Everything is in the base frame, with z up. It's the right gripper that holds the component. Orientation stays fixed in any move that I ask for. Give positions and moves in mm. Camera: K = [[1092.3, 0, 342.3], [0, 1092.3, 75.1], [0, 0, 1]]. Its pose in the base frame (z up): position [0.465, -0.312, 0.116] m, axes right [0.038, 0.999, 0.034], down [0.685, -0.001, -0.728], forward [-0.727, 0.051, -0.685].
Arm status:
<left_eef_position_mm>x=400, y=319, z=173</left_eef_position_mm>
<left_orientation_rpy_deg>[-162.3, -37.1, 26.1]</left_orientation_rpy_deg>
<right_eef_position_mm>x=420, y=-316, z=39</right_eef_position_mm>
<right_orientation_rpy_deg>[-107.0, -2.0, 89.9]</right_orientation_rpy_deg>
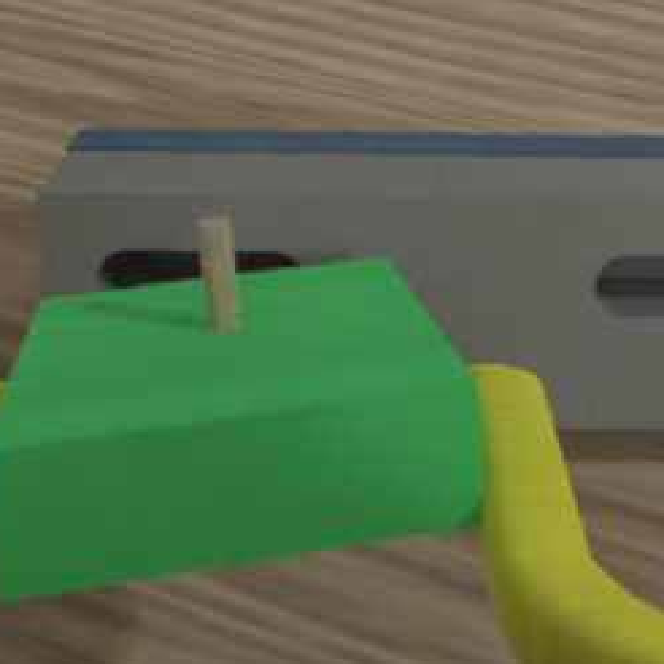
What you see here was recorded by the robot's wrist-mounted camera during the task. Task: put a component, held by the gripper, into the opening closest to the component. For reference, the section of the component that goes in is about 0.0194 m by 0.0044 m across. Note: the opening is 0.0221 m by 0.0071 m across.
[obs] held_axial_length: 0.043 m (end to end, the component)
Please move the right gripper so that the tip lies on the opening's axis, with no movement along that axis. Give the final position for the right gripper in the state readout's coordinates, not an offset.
x=420, y=-318, z=39
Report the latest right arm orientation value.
[-107.0, -2.0, 89.9]
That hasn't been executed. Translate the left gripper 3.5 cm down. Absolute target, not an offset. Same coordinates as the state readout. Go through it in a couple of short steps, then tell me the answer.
Now at x=400, y=319, z=173
Move by x=0, y=0, z=-35
x: 400 + 0 = 400
y: 319 + 0 = 319
z: 173 - 35 = 138
So: x=400, y=319, z=138
